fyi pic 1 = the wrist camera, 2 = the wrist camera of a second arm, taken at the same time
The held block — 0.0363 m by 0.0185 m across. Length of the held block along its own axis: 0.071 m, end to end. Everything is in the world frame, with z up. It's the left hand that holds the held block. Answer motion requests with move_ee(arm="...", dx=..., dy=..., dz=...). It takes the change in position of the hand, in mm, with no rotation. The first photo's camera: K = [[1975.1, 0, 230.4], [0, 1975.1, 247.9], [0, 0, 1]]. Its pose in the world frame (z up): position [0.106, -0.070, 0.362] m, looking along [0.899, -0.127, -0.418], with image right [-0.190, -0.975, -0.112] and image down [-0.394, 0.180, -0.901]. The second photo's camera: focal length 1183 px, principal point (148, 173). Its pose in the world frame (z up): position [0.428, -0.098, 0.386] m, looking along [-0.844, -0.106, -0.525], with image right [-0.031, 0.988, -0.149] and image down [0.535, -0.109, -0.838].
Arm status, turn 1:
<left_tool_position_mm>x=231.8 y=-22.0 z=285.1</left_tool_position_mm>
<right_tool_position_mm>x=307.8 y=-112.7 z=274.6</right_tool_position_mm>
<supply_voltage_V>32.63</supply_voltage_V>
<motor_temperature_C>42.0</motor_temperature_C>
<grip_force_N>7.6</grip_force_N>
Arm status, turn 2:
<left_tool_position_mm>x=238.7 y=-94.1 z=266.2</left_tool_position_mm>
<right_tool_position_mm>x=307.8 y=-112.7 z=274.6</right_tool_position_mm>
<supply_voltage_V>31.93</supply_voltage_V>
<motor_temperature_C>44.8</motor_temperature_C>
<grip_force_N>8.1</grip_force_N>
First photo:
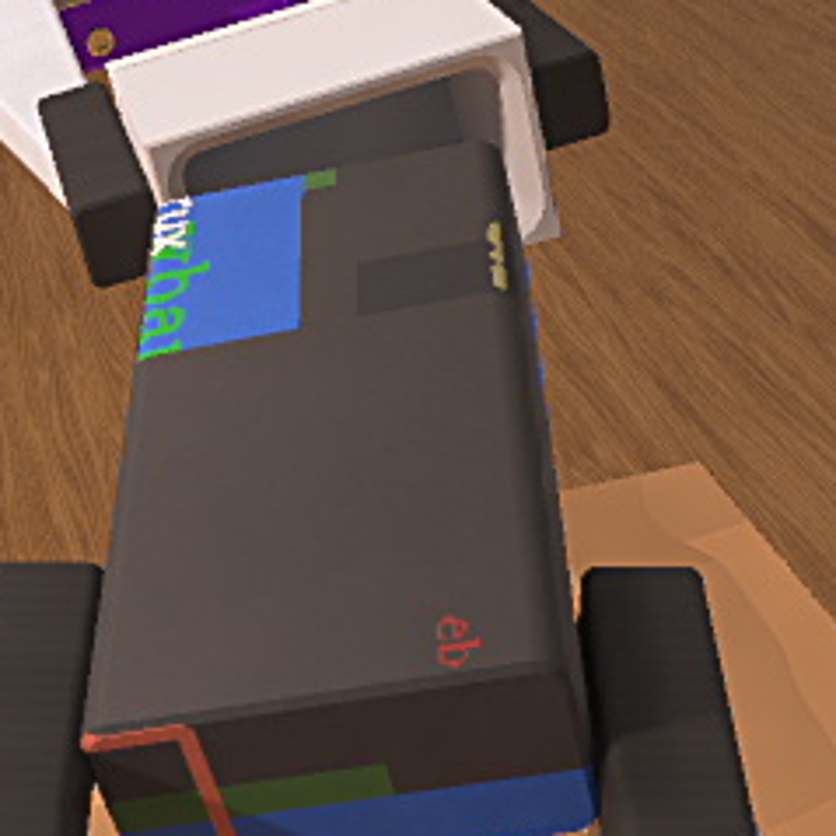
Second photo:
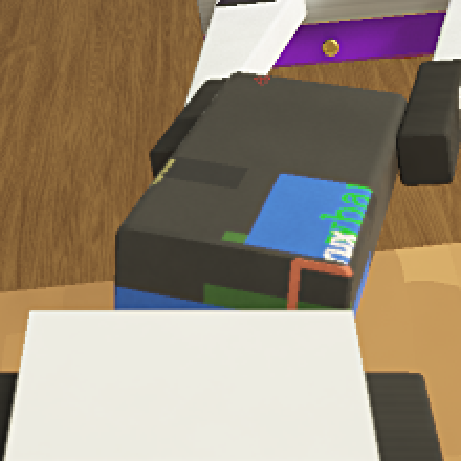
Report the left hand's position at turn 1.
x=231.8 y=-22.0 z=285.1

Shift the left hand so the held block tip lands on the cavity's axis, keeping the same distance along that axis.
move_ee(arm="left", dx=0.0, dy=-5.8, dz=-1.3)
